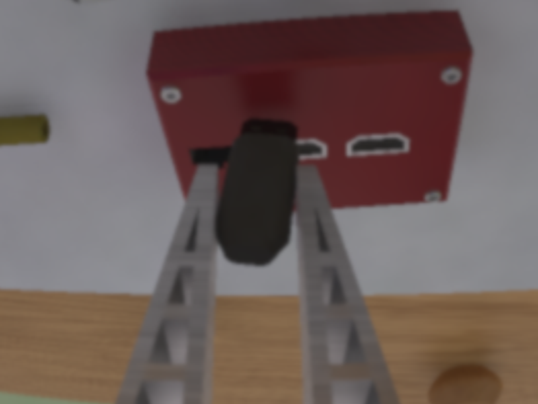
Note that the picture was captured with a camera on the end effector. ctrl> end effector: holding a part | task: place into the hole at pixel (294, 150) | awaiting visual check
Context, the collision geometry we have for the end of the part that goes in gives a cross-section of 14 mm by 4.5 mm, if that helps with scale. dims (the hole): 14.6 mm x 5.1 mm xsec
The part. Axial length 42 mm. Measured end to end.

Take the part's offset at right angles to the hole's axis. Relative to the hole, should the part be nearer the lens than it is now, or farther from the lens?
Farther

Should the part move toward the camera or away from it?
away

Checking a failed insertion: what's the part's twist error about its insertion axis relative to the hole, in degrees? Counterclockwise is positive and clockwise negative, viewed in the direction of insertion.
-6°

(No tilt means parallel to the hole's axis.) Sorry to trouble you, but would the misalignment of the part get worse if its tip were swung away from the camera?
Yes

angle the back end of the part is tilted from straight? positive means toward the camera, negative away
+7°

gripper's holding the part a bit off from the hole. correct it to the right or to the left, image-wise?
to the right

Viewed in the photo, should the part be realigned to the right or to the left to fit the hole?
Right

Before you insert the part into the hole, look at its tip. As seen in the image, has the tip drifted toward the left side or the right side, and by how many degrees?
The right side, 7 degrees
